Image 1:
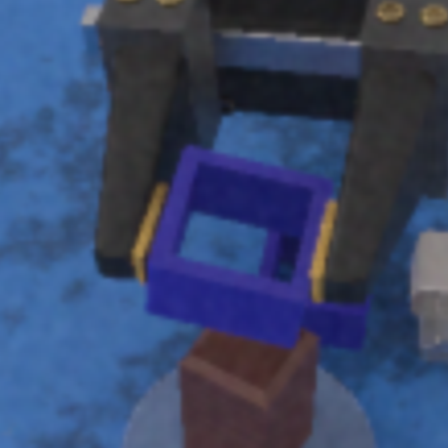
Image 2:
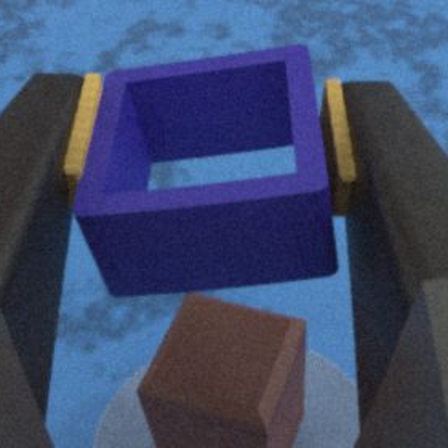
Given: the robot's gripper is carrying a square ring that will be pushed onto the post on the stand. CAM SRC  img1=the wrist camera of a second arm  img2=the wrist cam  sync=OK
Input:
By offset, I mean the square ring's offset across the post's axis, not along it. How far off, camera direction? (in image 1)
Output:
4 mm too close to the camera.
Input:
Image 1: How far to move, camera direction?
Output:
4 mm away from the camera.
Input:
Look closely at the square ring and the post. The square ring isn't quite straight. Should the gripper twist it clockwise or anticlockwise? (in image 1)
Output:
clockwise
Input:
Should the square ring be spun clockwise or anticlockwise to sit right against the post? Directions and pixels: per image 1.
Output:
clockwise
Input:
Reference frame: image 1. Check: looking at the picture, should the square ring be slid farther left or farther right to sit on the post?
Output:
Farther right
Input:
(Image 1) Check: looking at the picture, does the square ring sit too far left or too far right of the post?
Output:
Too far left
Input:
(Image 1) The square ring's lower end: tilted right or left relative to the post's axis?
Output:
left
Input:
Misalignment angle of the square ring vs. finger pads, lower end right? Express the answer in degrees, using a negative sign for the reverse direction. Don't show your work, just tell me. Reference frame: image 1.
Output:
-11.6
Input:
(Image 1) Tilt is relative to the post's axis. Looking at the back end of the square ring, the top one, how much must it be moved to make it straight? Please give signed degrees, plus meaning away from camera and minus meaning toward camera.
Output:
+3.5°
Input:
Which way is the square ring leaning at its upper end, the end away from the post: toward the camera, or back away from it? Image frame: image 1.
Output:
Toward the camera
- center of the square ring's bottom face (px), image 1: (235, 270)
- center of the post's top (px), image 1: (249, 343)
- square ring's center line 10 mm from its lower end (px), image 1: (241, 236)
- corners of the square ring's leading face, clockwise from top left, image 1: (179, 195), (323, 229), (294, 350), (142, 313)
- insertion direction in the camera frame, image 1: [-0.03, 0.54, 0.84]
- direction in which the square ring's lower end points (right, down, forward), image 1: [-0.13, 0.49, 0.86]
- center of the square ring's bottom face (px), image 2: (223, 208)
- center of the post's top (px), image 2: (223, 349)
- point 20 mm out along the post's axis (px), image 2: (213, 272)
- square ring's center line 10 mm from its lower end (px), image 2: (208, 151)
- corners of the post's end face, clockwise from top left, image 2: (192, 296), (291, 320), (257, 408), (151, 378)
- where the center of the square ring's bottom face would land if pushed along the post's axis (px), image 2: (235, 325)
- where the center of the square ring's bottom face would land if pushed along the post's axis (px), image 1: (235, 360)
